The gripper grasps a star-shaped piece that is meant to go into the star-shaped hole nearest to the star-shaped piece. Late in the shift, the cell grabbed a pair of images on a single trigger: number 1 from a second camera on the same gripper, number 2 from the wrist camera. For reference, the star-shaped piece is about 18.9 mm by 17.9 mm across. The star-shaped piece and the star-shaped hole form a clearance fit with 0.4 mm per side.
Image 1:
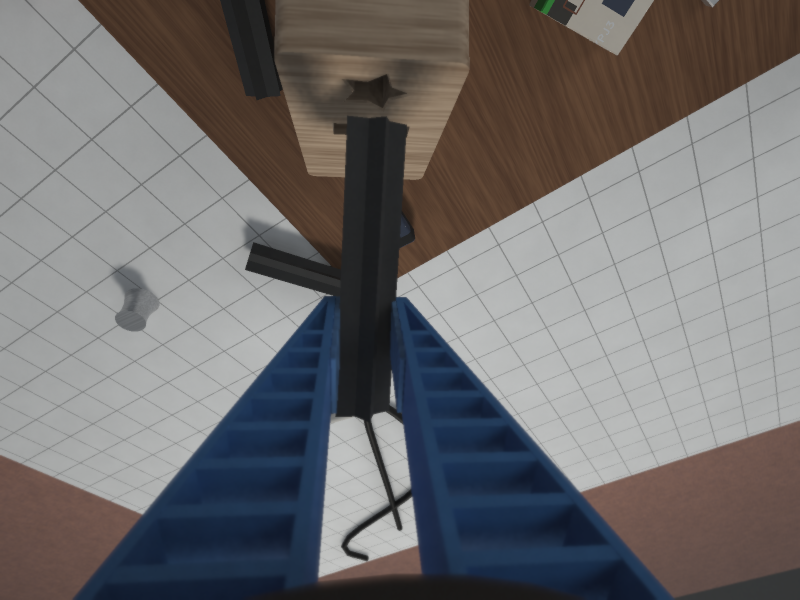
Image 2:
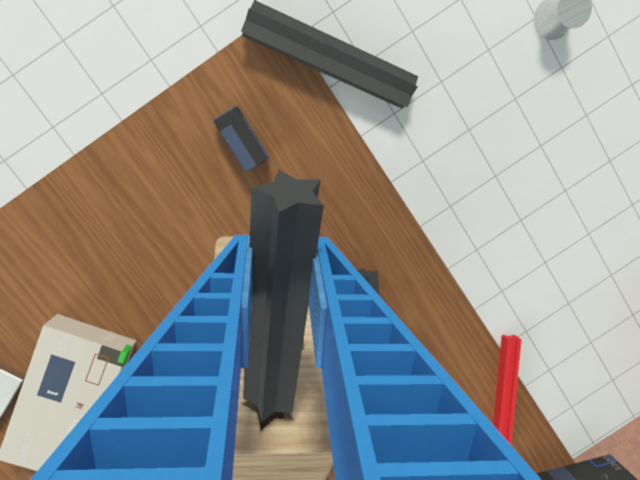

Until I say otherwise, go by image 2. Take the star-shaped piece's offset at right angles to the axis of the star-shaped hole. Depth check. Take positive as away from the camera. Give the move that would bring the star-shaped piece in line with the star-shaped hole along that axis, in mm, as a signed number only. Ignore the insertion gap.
+1.7
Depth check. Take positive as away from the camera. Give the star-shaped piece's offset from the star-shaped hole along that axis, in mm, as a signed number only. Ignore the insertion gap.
-1.7
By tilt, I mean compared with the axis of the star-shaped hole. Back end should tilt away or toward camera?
toward
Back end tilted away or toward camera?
away
